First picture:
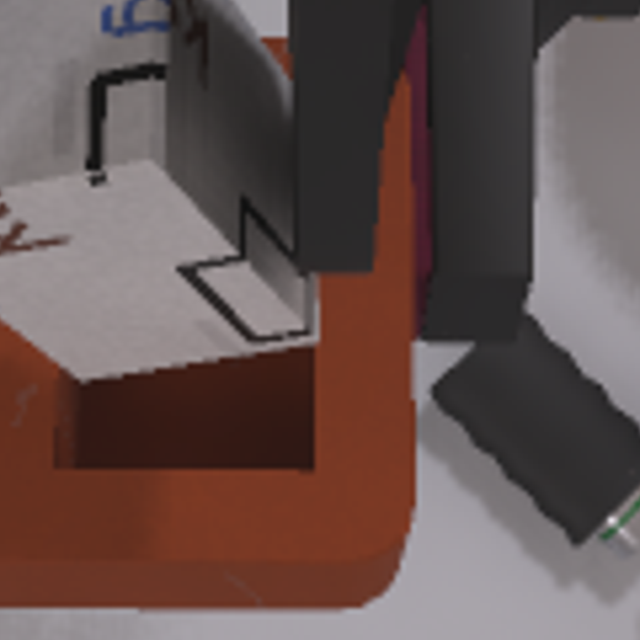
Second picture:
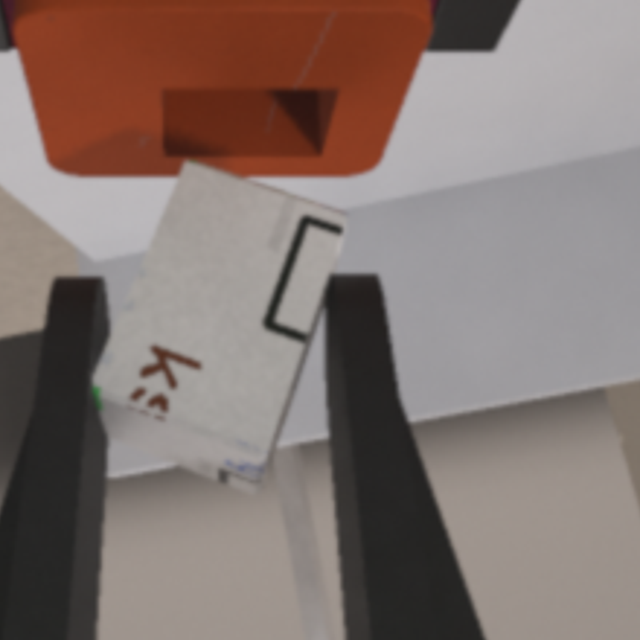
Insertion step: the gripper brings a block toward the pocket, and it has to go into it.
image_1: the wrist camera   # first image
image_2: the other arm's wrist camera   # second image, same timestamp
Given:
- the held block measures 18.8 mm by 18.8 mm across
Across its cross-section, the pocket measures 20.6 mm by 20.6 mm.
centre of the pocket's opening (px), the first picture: [187, 347]
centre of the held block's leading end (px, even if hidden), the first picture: [202, 250]
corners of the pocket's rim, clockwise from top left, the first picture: [65, 228], [315, 233], [313, 470], [52, 468]
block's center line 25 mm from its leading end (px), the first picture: [44, 83]
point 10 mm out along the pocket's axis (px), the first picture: [181, 303]
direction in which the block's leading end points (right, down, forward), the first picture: [0.29, 0.37, 0.88]
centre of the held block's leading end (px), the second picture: [264, 217]
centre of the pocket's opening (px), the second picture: [246, 125]
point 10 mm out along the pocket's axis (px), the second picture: [248, 201]
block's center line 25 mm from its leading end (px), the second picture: [187, 421]
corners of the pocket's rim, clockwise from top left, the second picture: [161, 88], [339, 88], [321, 157], [163, 157]
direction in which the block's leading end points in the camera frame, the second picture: [0.36, -0.80, 0.47]
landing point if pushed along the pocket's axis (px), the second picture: [261, 114]
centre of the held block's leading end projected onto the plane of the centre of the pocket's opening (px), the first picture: [208, 312]
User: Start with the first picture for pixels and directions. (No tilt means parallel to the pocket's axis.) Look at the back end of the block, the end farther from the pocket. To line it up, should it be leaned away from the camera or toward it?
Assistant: Toward it
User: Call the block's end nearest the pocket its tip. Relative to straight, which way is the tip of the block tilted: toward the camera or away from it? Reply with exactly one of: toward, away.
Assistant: toward
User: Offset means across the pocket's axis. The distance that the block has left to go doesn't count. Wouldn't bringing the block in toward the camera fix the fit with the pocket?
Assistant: Yes
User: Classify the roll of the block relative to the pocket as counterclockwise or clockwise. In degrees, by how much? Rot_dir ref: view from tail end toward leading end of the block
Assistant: counterclockwise, 2 degrees
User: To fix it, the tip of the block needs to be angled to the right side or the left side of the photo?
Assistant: It needs to be angled to the left side.
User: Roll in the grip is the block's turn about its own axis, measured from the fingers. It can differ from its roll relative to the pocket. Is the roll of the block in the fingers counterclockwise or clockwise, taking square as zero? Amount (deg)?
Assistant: clockwise, 1 degree
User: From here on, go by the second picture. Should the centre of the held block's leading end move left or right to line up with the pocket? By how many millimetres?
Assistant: left, 2 mm
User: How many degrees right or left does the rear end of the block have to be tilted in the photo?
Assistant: 21° right.
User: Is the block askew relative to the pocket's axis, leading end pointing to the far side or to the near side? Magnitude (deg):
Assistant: far side, 5 degrees
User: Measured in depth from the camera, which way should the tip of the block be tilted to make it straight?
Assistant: Toward the camera
